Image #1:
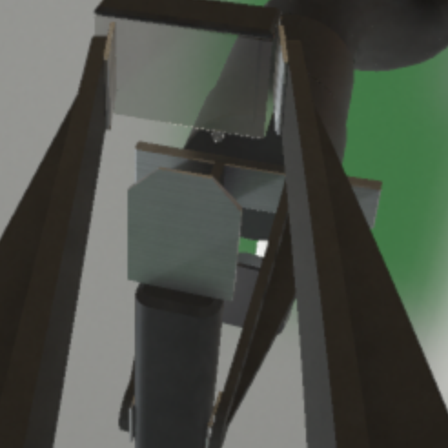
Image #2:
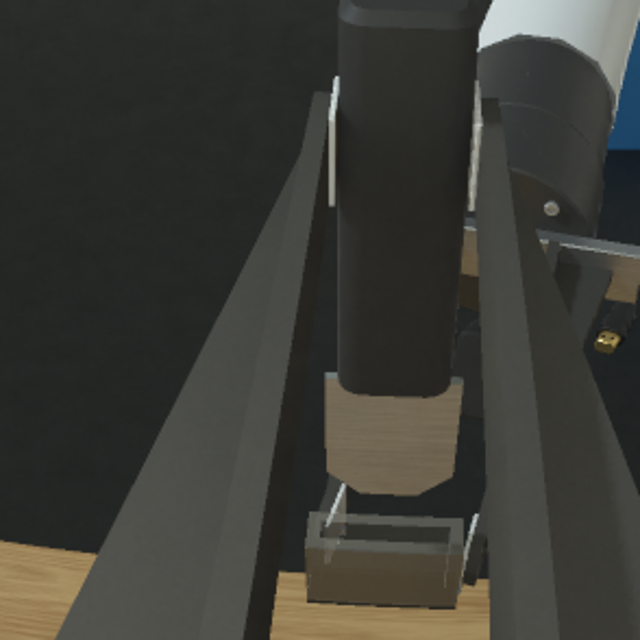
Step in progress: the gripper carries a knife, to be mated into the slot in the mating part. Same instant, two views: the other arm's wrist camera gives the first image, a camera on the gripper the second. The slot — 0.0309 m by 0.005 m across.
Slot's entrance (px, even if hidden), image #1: (185, 112)
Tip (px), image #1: (185, 172)
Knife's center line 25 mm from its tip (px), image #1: (182, 251)
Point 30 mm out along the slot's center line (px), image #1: (181, 216)
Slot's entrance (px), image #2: (385, 533)
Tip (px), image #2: (388, 492)
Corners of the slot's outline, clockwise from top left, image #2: (321, 521), (450, 527), (450, 543), (319, 537)
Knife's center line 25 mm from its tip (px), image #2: (392, 420)
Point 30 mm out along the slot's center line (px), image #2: (390, 454)
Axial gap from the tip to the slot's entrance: 18 mm
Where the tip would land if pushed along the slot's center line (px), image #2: (385, 537)
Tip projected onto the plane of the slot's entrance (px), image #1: (187, 109)
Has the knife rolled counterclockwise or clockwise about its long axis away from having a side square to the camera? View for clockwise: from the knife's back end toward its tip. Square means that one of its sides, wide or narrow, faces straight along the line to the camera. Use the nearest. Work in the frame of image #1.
Counterclockwise
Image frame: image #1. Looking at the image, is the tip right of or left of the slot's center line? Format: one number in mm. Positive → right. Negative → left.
0
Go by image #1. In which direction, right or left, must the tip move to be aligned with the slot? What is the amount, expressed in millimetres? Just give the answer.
0 mm
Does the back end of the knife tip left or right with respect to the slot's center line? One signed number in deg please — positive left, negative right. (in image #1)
0
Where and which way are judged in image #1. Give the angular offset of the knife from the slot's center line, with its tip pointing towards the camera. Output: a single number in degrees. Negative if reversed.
0
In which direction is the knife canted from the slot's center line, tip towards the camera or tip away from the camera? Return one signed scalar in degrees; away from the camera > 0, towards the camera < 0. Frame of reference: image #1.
0
